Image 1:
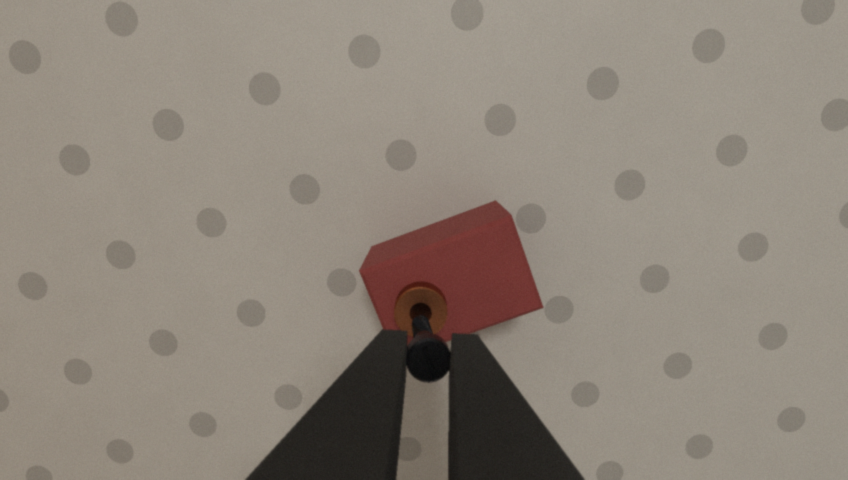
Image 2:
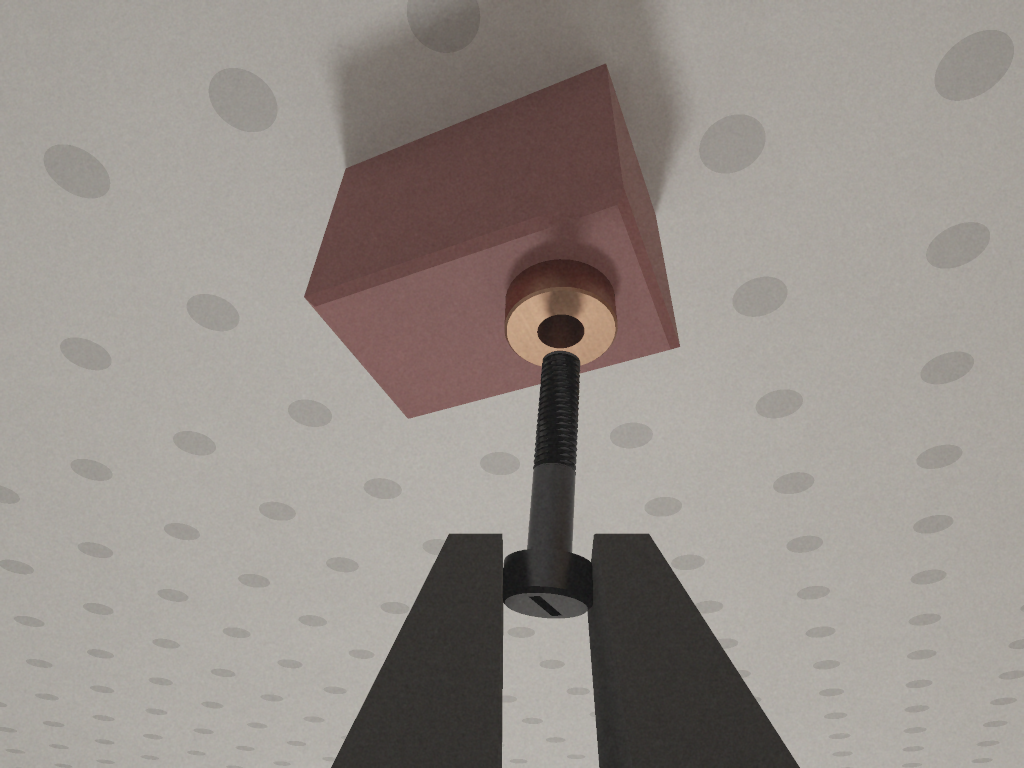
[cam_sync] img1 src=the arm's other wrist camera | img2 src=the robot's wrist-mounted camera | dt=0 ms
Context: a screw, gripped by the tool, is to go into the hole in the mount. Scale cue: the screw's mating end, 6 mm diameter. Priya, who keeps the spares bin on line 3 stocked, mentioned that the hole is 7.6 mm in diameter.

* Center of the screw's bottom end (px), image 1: (420, 324)
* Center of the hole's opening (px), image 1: (420, 313)
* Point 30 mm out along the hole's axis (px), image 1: (419, 351)
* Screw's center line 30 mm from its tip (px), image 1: (427, 352)
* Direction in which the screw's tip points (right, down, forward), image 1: [-0.06, -0.08, 1.00]
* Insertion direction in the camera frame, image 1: [0.01, -0.20, 0.98]
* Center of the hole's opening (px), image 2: (560, 331)
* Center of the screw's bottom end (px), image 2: (561, 361)
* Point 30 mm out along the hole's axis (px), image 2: (565, 491)
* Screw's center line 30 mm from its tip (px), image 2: (549, 550)
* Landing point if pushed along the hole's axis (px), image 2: (560, 327)
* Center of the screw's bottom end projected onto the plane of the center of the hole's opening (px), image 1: (420, 316)
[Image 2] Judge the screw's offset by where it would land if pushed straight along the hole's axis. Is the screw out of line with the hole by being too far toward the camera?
Yes
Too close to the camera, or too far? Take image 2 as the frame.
Too close.
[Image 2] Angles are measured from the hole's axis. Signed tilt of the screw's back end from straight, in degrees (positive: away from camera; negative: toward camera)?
+7°
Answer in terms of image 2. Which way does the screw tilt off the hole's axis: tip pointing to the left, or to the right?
Right
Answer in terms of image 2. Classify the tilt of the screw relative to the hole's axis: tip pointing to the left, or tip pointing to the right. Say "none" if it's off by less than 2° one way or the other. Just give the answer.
Right
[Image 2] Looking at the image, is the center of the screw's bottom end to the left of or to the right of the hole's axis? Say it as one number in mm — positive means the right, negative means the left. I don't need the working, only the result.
-0.1
